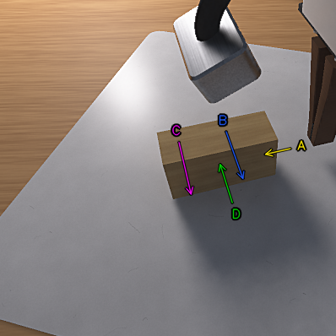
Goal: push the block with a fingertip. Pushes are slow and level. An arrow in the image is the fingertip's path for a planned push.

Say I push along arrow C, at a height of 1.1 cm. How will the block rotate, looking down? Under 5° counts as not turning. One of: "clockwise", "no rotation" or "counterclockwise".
counterclockwise
